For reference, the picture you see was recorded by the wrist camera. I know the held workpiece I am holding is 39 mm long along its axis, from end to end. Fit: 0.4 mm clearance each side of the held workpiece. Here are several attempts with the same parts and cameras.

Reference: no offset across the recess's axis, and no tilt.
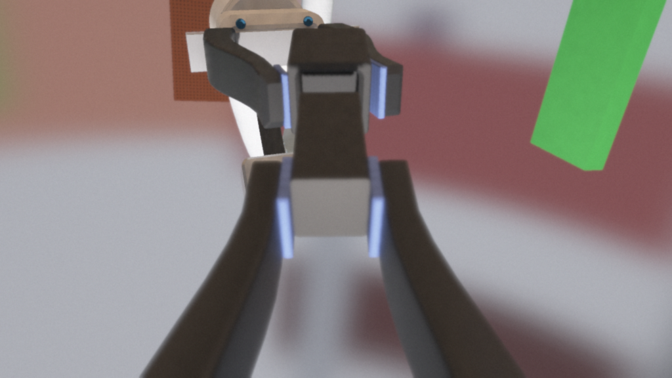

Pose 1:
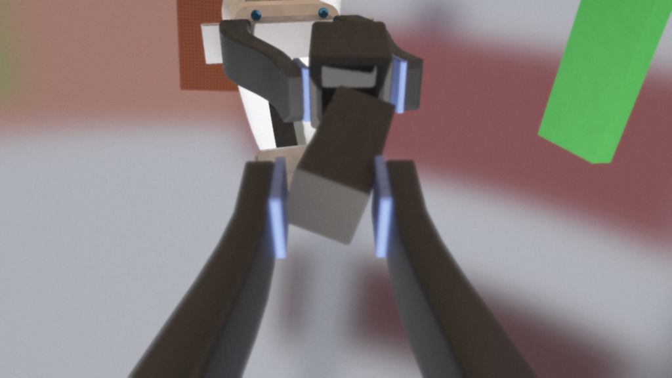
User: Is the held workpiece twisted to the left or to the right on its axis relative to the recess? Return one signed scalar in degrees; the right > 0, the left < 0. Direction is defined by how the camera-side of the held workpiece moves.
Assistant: 15
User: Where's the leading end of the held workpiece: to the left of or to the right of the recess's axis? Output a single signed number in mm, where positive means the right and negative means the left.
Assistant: 2
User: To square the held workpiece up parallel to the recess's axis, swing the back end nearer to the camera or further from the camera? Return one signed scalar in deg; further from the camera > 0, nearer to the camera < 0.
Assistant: 2
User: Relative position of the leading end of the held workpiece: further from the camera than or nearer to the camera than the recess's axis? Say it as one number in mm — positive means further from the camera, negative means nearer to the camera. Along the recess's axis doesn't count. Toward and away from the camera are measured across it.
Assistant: 1
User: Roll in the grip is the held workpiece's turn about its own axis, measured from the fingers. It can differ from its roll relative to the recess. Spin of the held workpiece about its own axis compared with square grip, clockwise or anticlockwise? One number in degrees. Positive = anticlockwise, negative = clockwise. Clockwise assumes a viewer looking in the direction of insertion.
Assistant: -15
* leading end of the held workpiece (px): (359, 119)
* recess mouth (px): (350, 95)

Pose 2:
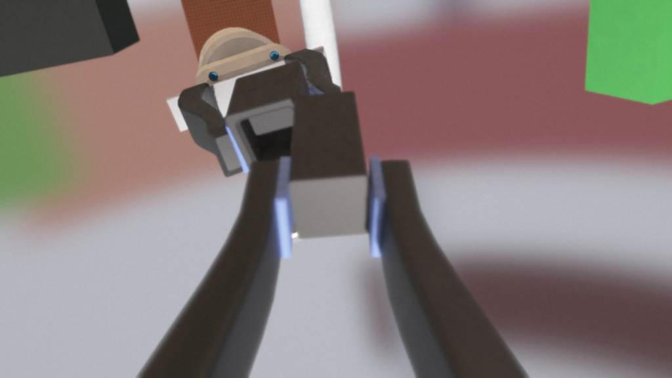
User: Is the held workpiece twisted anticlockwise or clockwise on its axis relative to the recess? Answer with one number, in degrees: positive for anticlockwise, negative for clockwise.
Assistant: -11
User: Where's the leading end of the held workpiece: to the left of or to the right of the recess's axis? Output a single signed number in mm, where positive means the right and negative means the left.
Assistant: 16
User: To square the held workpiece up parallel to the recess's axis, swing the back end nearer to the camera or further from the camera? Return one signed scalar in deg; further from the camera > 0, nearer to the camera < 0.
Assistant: 0
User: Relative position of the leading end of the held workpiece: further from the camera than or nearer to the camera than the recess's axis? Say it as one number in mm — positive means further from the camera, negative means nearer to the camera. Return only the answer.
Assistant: -15
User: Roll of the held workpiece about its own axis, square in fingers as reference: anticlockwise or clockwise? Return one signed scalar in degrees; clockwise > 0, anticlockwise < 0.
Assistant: -4
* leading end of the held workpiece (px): (327, 119)
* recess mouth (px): (274, 139)

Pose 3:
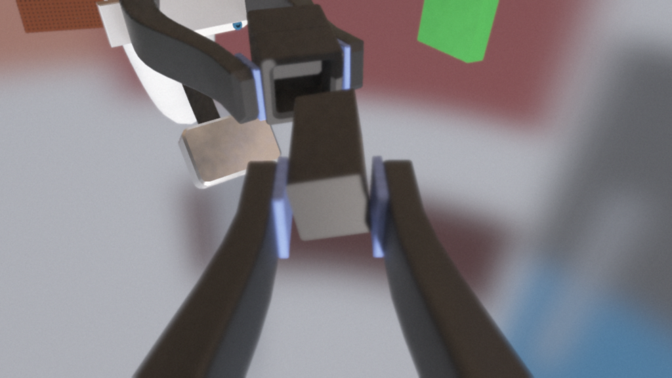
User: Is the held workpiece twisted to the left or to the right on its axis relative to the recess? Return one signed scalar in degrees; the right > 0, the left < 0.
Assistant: -11
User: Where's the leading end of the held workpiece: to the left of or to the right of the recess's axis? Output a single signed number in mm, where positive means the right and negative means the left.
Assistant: 4
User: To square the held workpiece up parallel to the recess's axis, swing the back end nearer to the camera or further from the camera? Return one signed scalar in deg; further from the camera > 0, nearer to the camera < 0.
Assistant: 15
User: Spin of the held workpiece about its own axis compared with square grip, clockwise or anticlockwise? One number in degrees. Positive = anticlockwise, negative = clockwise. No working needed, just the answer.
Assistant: 10
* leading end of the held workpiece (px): (329, 118)
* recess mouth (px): (304, 90)

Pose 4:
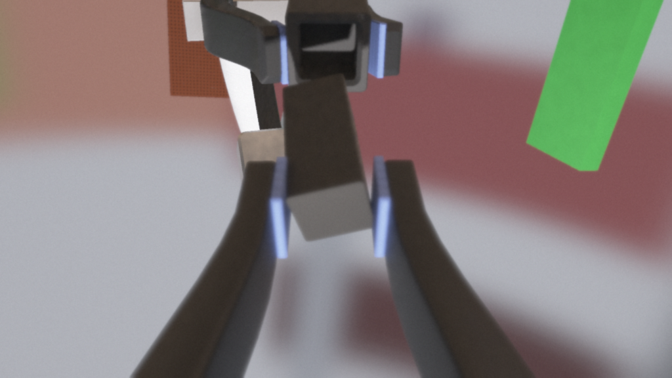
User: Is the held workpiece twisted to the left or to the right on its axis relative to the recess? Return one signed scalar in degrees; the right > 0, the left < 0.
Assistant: -14
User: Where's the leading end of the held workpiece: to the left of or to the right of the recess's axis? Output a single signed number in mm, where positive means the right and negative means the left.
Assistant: -2
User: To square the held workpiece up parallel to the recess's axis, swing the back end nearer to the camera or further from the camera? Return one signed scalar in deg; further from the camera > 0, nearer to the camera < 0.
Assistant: -9
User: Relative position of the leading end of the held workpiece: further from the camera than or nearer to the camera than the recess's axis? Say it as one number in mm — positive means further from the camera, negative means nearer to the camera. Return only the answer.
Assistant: 7
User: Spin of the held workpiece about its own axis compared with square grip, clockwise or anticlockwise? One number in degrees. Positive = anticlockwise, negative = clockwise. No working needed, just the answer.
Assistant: 13
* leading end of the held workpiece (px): (319, 104)
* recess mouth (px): (328, 54)

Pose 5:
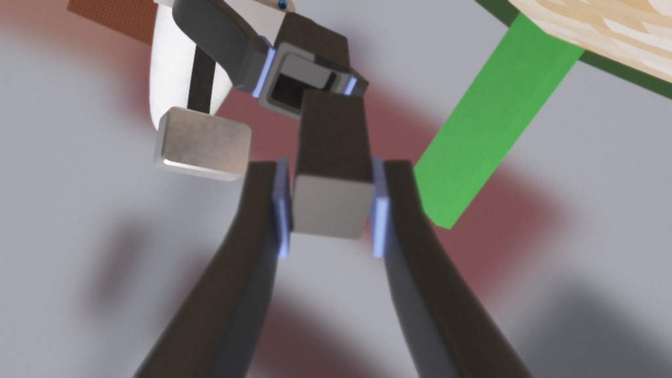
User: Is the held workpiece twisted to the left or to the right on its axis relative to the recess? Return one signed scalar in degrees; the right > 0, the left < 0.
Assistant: -15
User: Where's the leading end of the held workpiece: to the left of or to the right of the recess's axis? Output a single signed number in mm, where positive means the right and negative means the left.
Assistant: 9
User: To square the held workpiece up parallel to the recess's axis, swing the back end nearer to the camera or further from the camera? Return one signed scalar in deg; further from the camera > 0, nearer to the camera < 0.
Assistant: 1
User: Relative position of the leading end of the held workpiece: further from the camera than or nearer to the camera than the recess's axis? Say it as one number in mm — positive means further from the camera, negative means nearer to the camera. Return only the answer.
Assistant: -3
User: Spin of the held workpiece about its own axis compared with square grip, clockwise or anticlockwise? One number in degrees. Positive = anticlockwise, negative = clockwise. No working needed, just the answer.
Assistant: -10
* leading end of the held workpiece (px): (329, 118)
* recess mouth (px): (303, 88)

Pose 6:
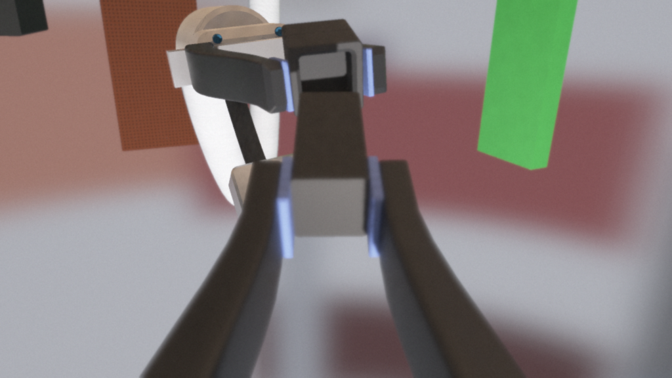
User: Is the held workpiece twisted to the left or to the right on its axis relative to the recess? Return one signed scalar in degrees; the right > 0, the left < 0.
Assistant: 2
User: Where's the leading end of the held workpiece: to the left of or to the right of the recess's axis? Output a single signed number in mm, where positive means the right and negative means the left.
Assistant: -4
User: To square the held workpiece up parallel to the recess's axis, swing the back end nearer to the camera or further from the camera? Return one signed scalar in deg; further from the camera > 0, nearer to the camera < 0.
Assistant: -1
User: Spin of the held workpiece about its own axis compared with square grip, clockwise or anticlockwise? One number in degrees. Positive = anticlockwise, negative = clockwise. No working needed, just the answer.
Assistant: 0
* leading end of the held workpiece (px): (329, 118)
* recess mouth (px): (327, 80)

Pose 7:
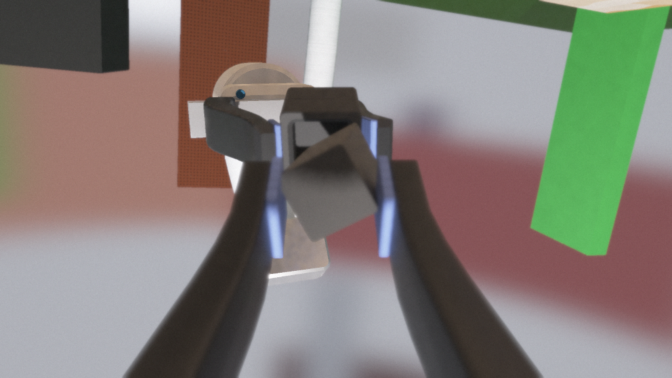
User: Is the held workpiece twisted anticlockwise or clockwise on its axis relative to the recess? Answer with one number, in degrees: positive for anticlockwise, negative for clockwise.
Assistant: 30
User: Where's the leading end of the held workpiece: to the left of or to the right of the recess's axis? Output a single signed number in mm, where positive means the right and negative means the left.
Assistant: 7
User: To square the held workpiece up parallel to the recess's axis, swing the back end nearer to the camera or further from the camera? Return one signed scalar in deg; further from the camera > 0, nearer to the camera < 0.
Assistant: 13
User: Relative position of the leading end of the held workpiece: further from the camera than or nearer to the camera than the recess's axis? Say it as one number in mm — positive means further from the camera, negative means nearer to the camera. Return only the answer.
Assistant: 0
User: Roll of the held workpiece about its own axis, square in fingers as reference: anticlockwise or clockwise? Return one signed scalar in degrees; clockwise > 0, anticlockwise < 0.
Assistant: -29
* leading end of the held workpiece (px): (344, 160)
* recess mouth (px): (321, 150)
